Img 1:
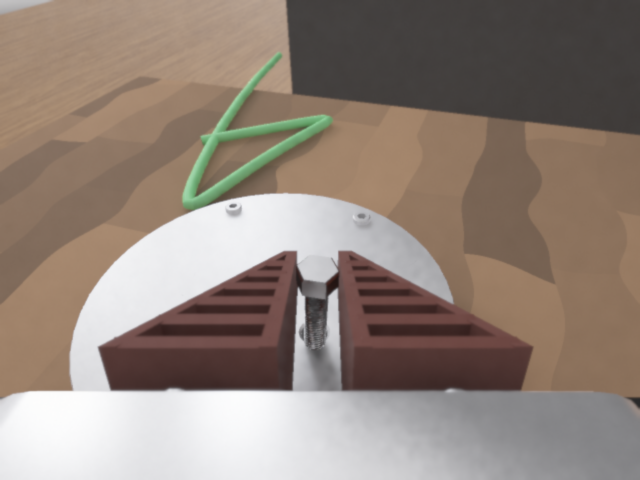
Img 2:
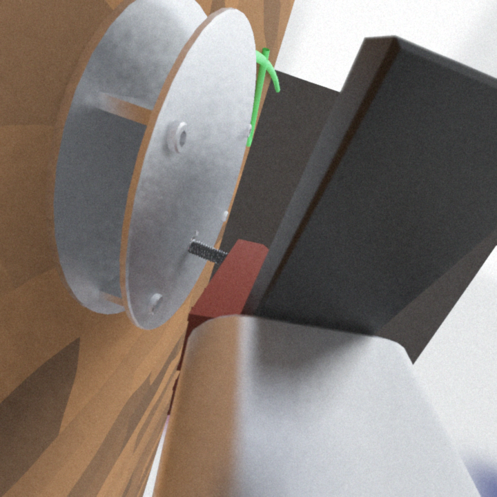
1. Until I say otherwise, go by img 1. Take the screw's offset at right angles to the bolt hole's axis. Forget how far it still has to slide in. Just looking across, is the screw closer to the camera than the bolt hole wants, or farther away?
closer
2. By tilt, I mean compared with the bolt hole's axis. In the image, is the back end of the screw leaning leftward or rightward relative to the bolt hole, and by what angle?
Rightward, 3°
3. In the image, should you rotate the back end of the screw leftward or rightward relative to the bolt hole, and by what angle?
Leftward, 3°
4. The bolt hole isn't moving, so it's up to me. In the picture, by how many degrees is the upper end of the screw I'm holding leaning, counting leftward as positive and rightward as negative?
-3°
